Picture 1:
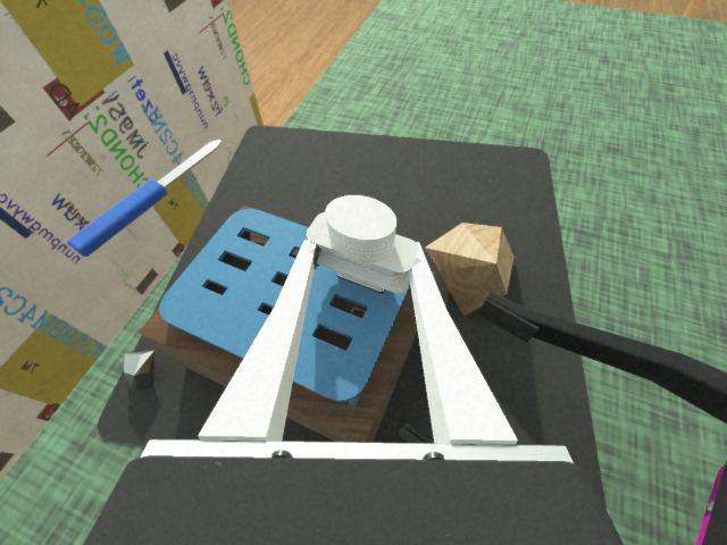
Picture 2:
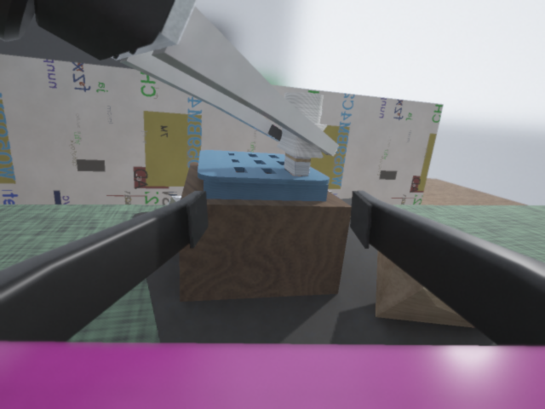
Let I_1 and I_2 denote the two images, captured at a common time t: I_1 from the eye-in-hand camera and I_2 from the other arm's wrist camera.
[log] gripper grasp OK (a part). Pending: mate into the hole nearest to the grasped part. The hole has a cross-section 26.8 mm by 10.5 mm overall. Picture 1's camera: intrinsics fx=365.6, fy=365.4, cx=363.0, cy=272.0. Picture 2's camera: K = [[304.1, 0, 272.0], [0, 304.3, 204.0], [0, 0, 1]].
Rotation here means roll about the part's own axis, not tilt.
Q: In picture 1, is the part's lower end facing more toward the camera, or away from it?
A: away

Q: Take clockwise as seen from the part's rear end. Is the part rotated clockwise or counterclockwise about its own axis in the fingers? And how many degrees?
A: 24° clockwise

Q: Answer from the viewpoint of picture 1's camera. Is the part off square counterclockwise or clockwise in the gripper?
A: clockwise
